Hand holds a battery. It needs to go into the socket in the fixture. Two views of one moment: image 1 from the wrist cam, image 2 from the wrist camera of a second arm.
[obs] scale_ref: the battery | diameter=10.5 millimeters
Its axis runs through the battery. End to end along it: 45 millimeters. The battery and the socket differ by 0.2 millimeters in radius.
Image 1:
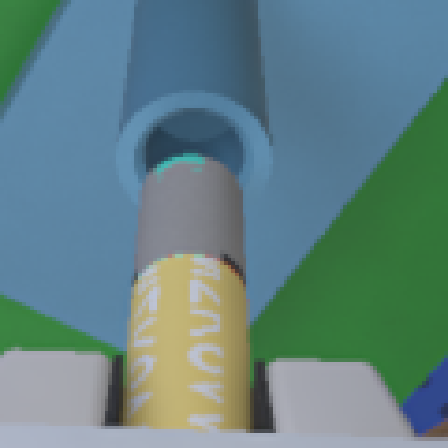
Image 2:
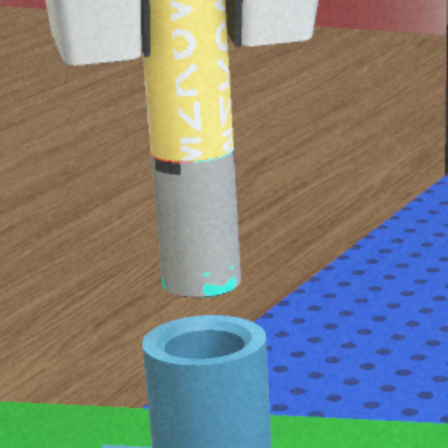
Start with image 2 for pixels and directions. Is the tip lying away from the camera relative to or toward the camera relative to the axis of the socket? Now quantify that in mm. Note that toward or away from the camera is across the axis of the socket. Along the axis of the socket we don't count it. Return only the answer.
0.0 mm
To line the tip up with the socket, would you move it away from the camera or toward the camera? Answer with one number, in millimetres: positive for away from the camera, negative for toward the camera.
0.0
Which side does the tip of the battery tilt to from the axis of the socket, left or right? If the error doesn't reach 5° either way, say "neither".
neither
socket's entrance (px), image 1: (193, 161)
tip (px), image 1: (191, 197)
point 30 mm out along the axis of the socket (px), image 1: (191, 328)
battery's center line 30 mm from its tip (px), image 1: (187, 385)
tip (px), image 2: (201, 284)
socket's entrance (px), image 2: (204, 339)
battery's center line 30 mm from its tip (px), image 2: (185, 56)
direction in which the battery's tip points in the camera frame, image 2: [0.04, 0.89, 0.46]
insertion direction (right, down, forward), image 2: [0.04, 0.89, 0.46]
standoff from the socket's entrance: 7.9 mm
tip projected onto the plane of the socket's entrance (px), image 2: (205, 339)
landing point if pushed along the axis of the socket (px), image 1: (192, 160)
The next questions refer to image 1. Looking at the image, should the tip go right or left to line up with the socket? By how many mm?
right, 0.2 mm
